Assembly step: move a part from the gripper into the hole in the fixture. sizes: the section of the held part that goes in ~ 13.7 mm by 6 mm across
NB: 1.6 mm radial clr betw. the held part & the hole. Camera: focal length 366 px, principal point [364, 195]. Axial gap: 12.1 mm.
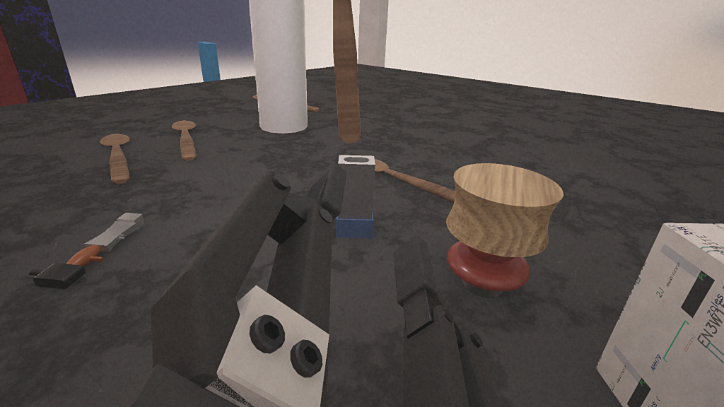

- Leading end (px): [350, 142]
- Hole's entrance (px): [356, 159]
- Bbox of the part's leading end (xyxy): [343, 141, 356, 143]
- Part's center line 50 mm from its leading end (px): [345, 57]
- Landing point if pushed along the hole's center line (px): [349, 160]
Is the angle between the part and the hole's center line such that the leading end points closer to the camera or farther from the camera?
Closer
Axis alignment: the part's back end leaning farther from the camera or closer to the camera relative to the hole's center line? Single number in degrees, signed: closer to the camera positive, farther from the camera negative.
-4
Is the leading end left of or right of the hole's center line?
Left
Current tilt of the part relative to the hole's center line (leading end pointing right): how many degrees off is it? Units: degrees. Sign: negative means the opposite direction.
5
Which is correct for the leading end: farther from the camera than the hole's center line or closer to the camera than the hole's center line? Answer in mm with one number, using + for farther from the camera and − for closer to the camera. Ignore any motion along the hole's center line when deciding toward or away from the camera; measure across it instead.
-2
